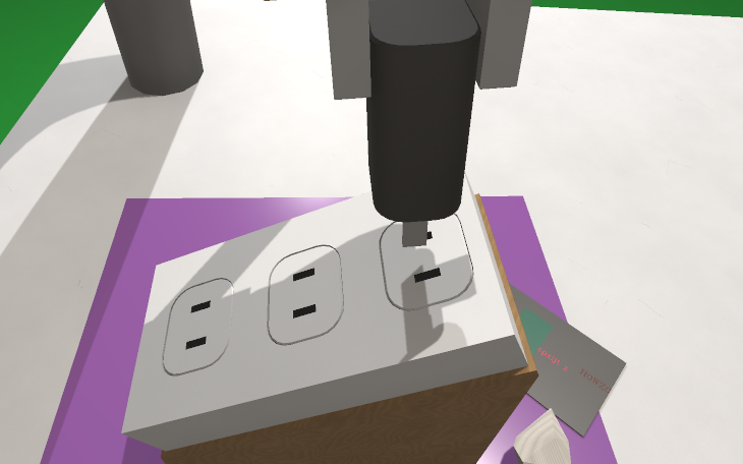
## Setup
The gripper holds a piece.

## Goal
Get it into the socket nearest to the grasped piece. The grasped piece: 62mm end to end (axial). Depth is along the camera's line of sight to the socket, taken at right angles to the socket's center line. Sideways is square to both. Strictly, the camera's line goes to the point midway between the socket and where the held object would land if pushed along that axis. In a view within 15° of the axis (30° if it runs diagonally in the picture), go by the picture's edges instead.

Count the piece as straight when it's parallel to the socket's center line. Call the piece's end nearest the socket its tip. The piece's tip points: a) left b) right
a
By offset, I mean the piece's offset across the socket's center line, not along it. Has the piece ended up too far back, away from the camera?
Yes
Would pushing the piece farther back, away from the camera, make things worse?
Yes
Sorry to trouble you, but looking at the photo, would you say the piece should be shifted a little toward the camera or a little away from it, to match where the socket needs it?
toward
